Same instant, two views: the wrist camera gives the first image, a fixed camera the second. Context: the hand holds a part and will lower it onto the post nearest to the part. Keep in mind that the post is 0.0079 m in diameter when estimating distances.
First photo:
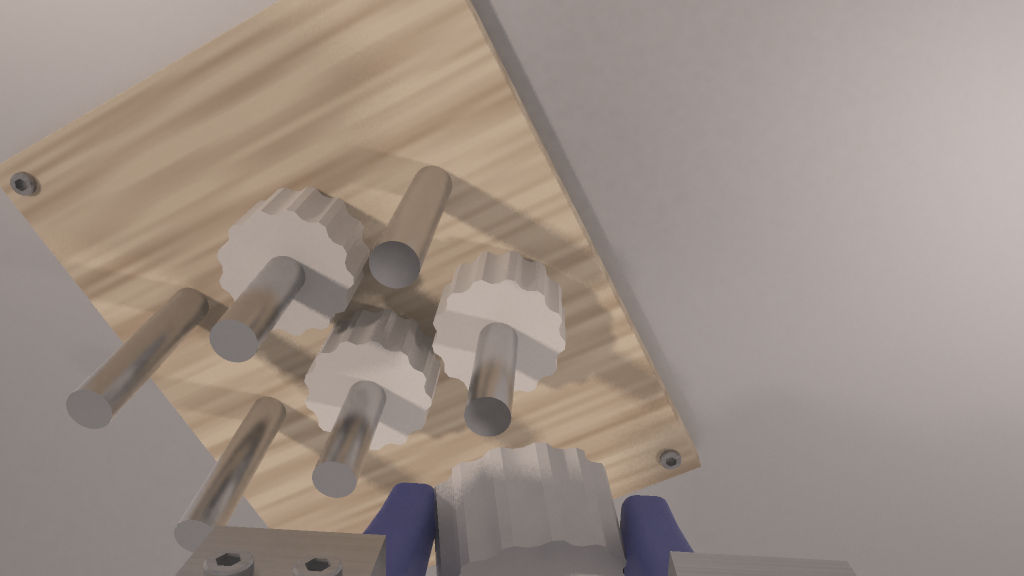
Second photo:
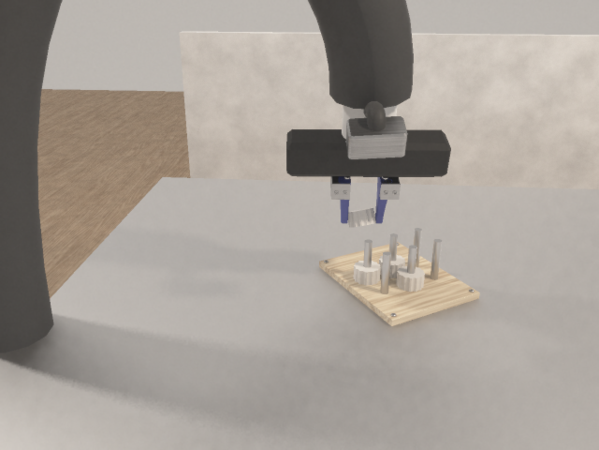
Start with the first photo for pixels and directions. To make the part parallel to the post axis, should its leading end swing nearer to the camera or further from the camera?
Further
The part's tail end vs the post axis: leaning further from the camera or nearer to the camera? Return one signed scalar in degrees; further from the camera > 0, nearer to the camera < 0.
19.9
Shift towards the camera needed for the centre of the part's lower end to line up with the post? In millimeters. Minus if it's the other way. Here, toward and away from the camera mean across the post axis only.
2.1
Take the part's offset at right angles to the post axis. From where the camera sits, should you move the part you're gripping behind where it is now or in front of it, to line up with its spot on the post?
In front
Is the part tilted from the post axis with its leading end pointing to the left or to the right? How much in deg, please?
11.7° left
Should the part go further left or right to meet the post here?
left
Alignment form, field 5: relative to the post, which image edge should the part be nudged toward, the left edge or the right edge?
Left edge
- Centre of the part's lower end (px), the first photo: [520, 493]
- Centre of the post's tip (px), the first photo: [487, 416]
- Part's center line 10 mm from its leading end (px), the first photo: [530, 556]
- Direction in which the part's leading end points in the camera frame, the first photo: [-0.13, -0.70, 0.70]
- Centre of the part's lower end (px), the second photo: [362, 225]
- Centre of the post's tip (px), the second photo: [368, 241]
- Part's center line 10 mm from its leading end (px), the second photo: [360, 214]
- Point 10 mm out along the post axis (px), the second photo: [369, 231]
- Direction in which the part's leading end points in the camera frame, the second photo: [0.18, 0.98, 0.05]
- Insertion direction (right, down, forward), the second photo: [0.00, 0.92, 0.40]
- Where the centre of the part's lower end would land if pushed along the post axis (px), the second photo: [362, 240]
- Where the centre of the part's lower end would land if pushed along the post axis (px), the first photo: [524, 431]
